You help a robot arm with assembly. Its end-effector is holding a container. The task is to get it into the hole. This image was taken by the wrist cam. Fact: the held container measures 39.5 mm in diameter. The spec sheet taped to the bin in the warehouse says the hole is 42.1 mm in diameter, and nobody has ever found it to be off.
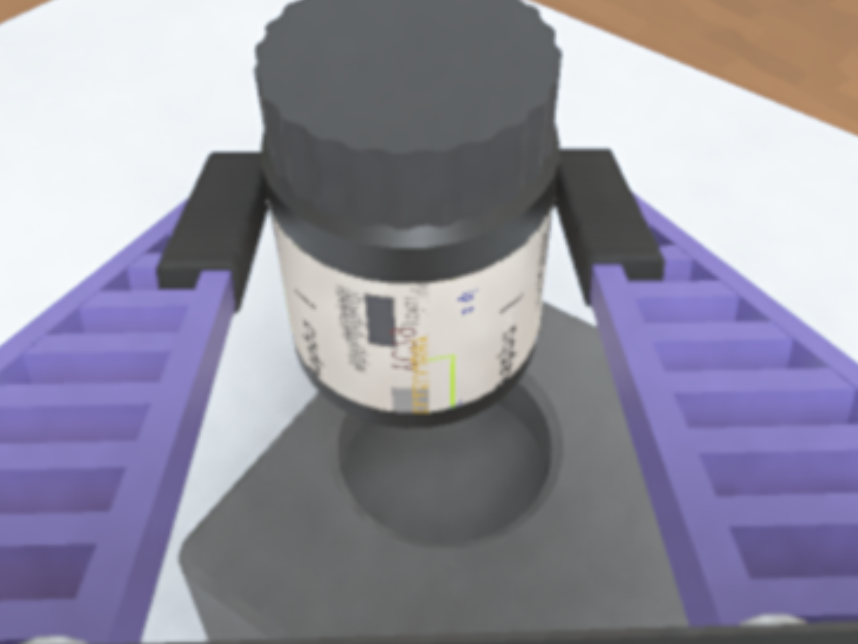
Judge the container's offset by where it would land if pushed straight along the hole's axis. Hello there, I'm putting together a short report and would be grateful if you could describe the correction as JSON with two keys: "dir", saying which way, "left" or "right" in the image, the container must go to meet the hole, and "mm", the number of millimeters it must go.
{"dir": "right", "mm": 5.3}
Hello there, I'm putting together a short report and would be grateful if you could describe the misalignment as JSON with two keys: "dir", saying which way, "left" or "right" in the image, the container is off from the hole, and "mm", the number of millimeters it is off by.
{"dir": "left", "mm": 5.3}
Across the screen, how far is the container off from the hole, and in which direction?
5.3 mm to the left
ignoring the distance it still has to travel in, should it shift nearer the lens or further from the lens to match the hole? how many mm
further from the lens, 4.9 mm
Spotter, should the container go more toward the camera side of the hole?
No
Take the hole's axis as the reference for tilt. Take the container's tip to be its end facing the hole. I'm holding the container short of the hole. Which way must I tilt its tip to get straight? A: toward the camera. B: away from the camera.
A
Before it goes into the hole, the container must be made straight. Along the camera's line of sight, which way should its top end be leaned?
Away from the camera
